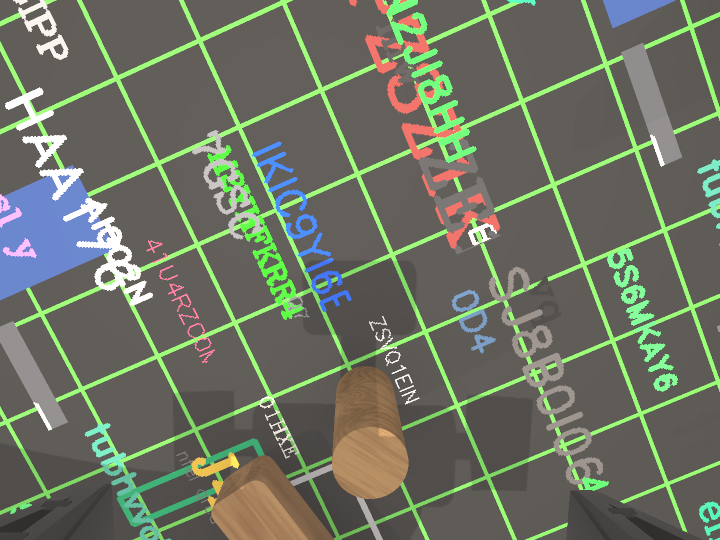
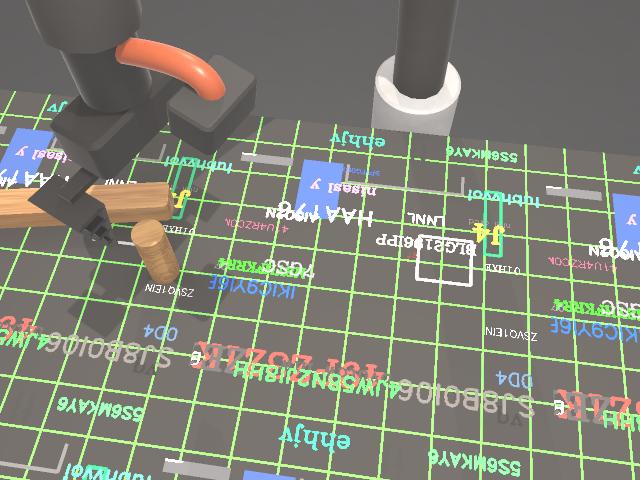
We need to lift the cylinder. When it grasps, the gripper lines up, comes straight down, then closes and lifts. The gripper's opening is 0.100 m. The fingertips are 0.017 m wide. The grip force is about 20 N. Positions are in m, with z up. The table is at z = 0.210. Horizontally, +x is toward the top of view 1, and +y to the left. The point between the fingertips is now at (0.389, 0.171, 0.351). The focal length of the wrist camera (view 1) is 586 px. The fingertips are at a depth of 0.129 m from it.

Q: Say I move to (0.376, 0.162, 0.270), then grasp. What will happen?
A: It's held firmly, and lifts cleanly.

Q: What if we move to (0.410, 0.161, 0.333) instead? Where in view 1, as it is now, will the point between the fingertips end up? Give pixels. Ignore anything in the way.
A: (383, 400)

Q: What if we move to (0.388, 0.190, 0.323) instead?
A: (270, 464)

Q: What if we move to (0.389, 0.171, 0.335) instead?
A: (342, 484)
